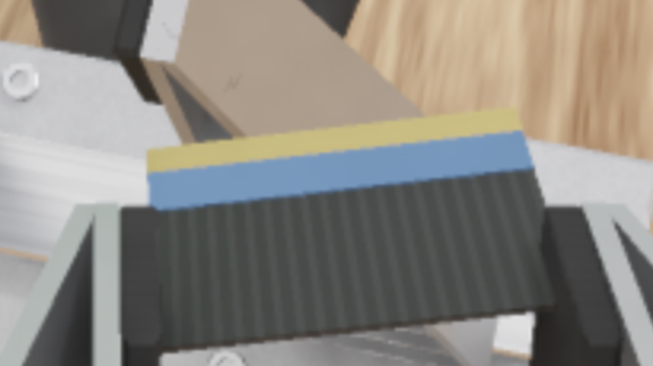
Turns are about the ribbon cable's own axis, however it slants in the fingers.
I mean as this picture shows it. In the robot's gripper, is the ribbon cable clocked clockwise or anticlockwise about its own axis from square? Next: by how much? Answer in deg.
7 degrees anticlockwise
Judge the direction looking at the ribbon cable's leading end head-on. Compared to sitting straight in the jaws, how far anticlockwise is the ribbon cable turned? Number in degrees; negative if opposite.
-7
